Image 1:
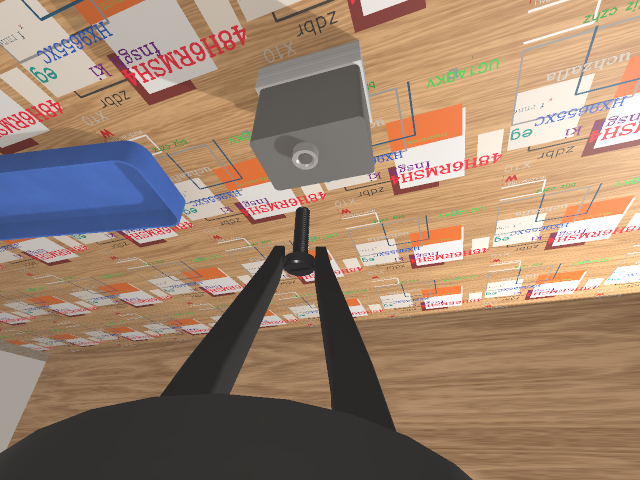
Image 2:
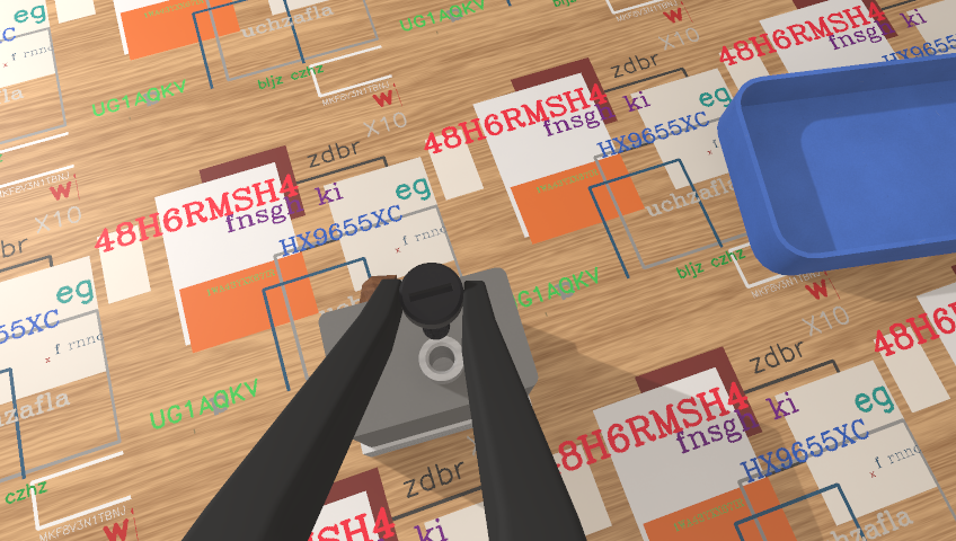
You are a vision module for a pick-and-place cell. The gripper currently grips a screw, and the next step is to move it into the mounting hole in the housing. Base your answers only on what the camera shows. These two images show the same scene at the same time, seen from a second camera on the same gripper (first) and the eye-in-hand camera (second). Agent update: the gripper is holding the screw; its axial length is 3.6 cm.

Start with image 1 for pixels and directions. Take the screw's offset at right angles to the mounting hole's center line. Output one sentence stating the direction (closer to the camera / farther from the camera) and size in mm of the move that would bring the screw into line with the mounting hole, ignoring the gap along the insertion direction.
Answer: Move it 2 mm closer to the camera.
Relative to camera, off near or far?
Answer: Far
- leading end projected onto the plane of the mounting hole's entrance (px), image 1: (305, 162)
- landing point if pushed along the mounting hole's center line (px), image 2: (440, 352)
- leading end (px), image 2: (436, 326)
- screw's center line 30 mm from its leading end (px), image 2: (432, 298)
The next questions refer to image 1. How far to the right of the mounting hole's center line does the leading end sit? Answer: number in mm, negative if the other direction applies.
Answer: 0
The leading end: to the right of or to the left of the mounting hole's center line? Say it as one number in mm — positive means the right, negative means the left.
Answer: 0
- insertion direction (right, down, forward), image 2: [-0.01, 0.32, 0.95]
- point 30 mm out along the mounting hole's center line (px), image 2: (438, 338)
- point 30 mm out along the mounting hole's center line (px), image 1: (302, 198)
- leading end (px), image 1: (303, 211)
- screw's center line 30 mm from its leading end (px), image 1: (299, 259)
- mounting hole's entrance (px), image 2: (441, 358)
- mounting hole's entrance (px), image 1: (305, 160)
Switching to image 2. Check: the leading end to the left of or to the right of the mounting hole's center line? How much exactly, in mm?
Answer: 0 mm
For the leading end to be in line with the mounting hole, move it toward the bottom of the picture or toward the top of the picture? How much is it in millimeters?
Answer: down, 2 mm
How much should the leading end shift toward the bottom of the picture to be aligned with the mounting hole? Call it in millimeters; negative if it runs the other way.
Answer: 2
